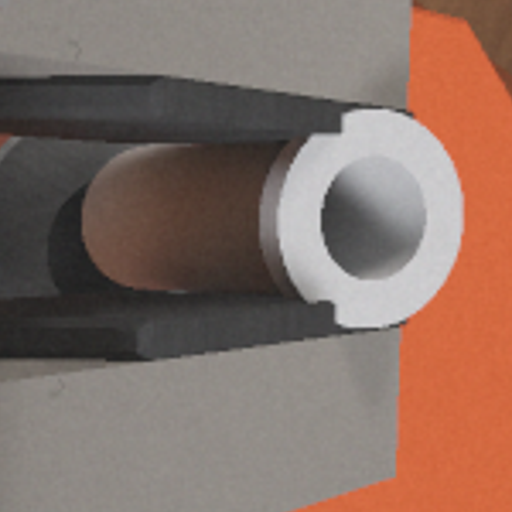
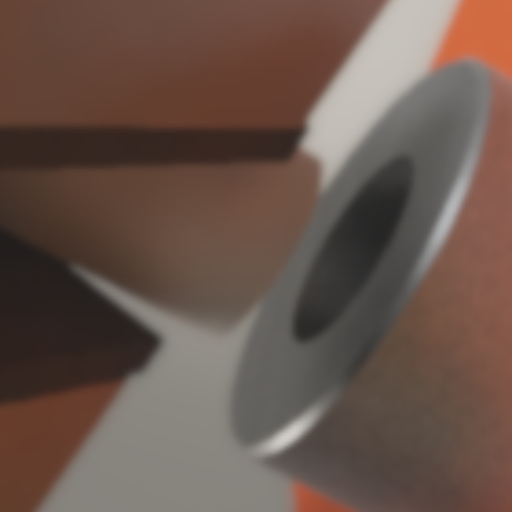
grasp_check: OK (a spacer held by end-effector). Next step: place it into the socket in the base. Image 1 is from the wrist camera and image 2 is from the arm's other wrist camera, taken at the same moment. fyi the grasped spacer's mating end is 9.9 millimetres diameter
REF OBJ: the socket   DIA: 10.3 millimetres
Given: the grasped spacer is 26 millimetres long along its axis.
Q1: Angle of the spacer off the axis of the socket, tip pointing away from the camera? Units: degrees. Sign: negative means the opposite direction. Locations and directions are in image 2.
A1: 0

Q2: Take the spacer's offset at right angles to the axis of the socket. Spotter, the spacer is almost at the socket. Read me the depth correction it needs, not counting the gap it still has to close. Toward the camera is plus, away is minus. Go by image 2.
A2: +0.8 mm
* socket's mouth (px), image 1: (118, 247)
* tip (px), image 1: (149, 217)
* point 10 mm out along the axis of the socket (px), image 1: (194, 248)
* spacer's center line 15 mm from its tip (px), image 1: (271, 217)
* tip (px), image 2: (265, 247)
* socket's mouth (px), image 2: (352, 247)
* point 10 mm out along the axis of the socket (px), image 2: (174, 148)
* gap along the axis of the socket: 3.6 mm
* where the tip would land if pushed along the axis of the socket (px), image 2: (327, 281)
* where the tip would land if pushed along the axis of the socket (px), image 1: (123, 217)

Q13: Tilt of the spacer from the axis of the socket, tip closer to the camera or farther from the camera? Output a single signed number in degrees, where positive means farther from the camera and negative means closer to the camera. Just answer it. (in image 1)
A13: 0
